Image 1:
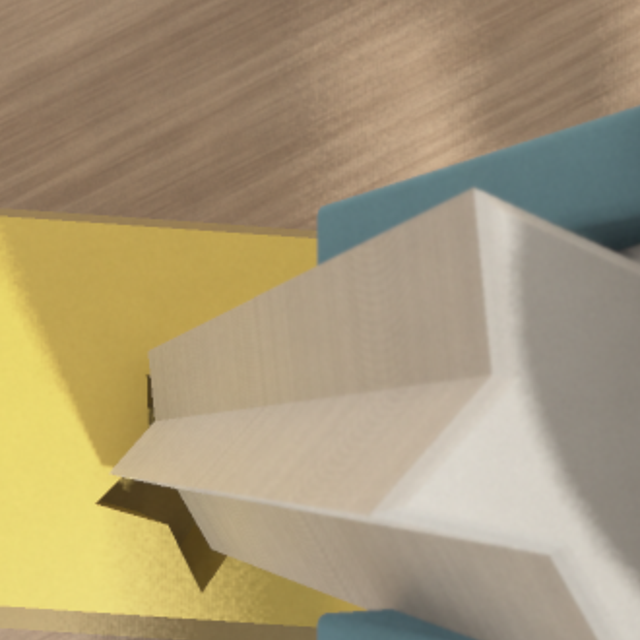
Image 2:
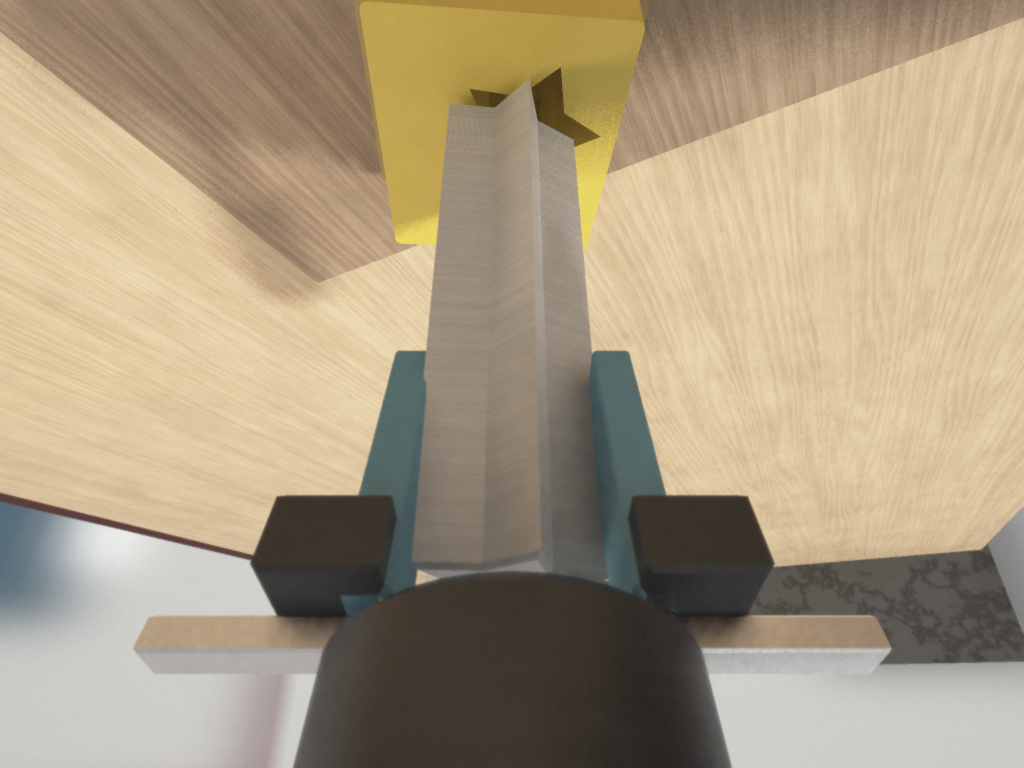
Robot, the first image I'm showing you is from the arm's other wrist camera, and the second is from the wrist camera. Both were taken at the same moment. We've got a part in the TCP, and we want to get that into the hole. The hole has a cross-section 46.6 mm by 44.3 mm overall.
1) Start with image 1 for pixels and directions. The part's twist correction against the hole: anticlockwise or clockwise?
The twist correction is clockwise.

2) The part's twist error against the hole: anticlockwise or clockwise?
The twist error is anticlockwise.

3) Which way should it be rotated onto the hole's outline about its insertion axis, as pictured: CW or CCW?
CW

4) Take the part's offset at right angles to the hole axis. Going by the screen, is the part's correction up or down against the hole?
The correction is down on the screen.

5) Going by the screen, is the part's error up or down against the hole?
The error is up on the screen.

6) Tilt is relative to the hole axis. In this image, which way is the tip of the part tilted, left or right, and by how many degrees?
Left, 2.1 degrees
